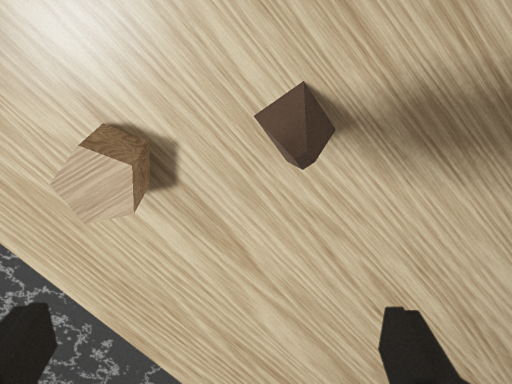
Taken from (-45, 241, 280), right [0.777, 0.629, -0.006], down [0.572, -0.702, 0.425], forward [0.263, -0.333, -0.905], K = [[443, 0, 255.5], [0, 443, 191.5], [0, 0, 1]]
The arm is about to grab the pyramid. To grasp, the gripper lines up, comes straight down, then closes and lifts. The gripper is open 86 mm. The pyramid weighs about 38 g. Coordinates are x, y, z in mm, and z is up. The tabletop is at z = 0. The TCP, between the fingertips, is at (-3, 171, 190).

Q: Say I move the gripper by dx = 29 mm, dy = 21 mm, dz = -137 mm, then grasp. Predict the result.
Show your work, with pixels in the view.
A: Open fingertips: (225, 152) and (383, 154)
Their height above the table: 53 mm
Way in: clear.
The fingers overlap it by 15 mm from their tips.
Width at the pads: 19 mm
Once gripped, the pads press on it about 20° from head-on.
Weight: about 38 g
Center of mass: (297, 132), 2 mm horizontally from the middle of where it's gripped
The pads can hold that.
Answer: It's held firmly, and lifts cleanly.

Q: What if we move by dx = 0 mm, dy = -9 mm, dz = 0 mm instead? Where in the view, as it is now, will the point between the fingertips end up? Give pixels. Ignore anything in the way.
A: (198, 345)

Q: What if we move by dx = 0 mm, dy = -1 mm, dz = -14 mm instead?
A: (220, 293)

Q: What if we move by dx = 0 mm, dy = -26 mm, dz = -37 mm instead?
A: (182, 297)

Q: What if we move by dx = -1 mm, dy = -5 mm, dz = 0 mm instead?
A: (202, 335)

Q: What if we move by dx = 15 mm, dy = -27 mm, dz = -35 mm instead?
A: (213, 322)

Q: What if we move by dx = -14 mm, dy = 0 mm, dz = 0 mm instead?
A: (173, 299)

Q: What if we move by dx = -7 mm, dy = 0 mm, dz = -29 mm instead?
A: (208, 252)
